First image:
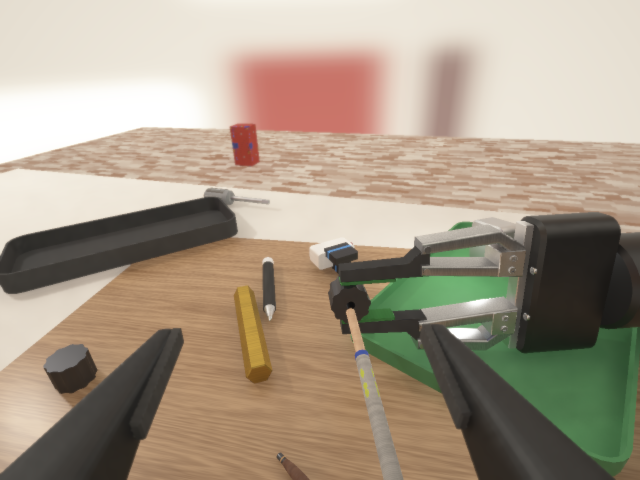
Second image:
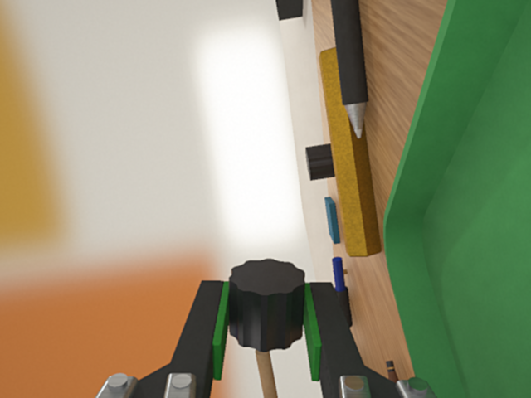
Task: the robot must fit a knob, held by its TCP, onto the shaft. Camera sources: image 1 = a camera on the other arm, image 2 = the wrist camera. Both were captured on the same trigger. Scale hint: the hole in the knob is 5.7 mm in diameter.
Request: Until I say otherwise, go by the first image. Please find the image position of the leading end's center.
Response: [350, 305]

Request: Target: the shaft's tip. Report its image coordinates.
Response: [350, 312]

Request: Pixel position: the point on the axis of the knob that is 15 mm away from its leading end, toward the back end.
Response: [347, 295]

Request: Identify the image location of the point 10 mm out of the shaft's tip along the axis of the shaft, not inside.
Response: [347, 302]

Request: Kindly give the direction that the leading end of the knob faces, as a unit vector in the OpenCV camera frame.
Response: [0.06, 0.31, -0.95]

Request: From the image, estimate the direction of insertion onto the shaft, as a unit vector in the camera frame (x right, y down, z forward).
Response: [0.09, 0.46, -0.88]

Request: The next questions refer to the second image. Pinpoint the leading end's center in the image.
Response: [266, 328]

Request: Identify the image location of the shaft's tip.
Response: [262, 350]

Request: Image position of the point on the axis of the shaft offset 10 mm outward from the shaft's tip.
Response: [257, 327]

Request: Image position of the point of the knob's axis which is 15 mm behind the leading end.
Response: [267, 291]

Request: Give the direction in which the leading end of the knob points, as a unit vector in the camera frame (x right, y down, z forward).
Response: [-0.02, 0.95, 0.30]

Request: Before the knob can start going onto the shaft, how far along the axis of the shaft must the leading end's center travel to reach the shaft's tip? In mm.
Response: 10.3 mm

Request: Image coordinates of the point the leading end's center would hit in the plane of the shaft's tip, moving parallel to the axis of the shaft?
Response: [270, 352]

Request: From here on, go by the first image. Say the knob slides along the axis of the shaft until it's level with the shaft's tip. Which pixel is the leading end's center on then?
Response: [353, 315]

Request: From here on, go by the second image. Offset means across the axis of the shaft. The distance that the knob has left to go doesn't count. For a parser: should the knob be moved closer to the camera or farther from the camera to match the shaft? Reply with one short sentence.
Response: It should be moved farther from the camera.

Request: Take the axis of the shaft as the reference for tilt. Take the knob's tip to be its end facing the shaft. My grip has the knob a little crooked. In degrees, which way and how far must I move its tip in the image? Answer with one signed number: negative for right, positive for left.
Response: -10°

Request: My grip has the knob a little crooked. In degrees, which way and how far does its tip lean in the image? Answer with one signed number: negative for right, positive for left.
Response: 10°

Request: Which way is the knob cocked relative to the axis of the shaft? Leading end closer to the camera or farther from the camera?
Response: farther

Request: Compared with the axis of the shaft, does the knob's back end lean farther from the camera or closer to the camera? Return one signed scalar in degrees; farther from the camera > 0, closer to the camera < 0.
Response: -2

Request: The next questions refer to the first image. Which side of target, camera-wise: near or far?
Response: Far.

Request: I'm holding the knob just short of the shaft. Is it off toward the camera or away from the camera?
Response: It's off away from the camera.
